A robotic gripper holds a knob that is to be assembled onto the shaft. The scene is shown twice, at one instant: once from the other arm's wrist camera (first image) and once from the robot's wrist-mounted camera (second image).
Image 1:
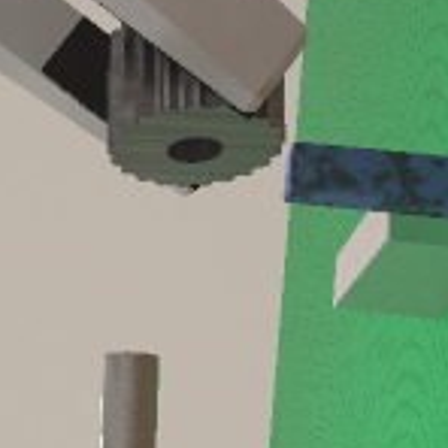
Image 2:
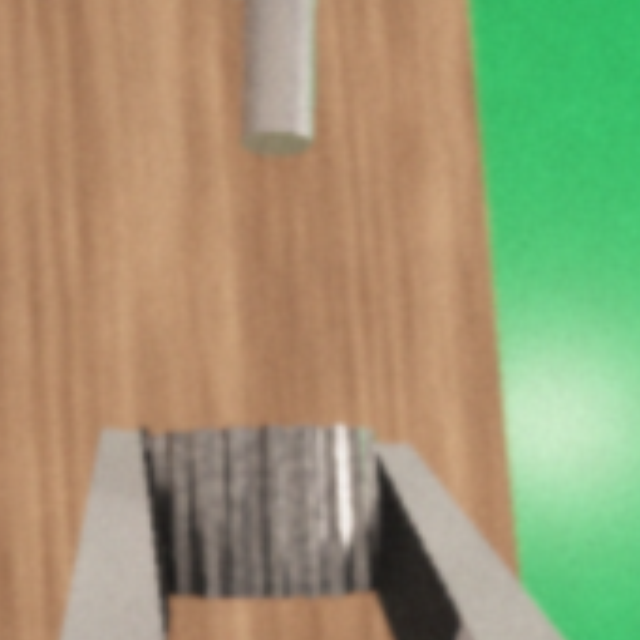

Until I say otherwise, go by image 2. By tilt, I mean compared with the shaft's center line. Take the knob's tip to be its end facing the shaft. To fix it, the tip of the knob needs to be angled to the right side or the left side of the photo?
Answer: It needs to be angled to the right side.
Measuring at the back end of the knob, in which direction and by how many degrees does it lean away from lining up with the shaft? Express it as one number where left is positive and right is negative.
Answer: -4°
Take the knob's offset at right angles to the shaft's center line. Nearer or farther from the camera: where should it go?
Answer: nearer
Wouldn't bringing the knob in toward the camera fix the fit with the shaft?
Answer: Yes
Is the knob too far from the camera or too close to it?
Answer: Too far from the camera, by 8.1 mm.
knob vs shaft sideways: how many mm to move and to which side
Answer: 1.1 mm, right
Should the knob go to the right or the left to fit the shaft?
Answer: It should go to the right.
